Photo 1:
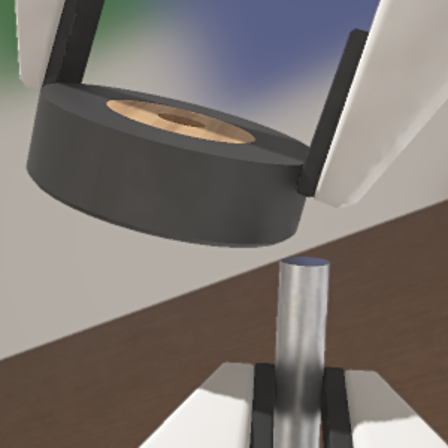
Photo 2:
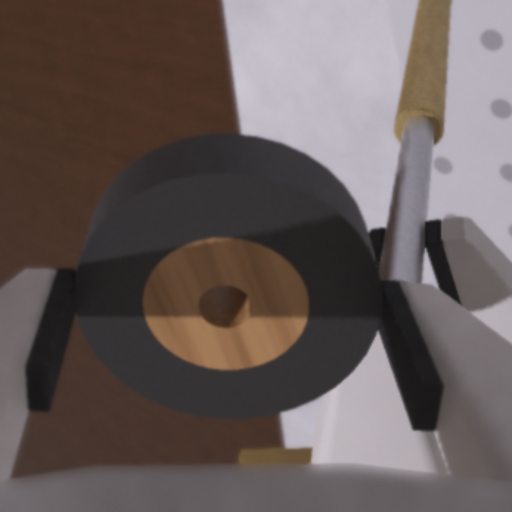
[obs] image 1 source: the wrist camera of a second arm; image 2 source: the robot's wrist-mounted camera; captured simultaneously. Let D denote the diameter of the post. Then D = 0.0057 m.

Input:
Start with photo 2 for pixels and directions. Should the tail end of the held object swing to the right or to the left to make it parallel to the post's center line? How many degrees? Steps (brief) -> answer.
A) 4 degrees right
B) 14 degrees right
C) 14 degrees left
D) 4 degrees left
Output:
Leading end at (225, 255)
10 mm back along its center line: (225, 303)
If it were straight, that would be at (204, 299)
The difference has a component of 20.5 px to the right
At about 8.4 px/mm, that's 20.5 / 8.4 = 2.4 mm
Its tail end leans asin(2.4 / 10) = 14° that way, so its leading end points to the left
So: C
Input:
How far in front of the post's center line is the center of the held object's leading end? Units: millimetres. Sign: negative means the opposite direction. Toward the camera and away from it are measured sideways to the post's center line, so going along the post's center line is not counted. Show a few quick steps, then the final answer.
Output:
Photo 2: leading end at (225, 255), post at (397, 297)
Photo 1: leading end at (163, 197), post at (304, 261)
Let g be the gap along the axis, d the offset away from photo 2's camera, and s the offset to the right in photo 2
s ≈ -22.3 mm
In photo 2 it looks -1.7 mm out along the axis: 0.57 g + 0.81 d + 0.15 s = -1.7
In photo 1 it looks 7.3 mm out along the axis: 0.98 g - 0.17 d - 0.09 s = 7.3
Solving: g = 5.1 mm, d = -1.6 mm
So: 1.6
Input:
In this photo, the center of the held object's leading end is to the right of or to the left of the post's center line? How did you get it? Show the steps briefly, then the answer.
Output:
Leading end at (225, 255), post at (397, 297)
Gap along the axis ≈ 5.2 mm
Pushed straight on, it lands at (235, 235)
Its miss has a component of 172.8 px to the left
Scale that way ≈ 7.74 px/mm
Offset = 172.8 / 7.74 = 22.3 mm
So: left
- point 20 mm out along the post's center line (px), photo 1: (314, 86)
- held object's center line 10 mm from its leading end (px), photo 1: (180, 124)
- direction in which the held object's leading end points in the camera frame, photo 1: [-0.24, 0.93, 0.29]
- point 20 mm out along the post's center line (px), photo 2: (384, 402)
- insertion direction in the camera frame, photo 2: [0.34, -0.42, 0.84]
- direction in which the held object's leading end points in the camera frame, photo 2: [0.10, -0.47, 0.88]
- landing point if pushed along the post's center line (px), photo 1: (162, 236)
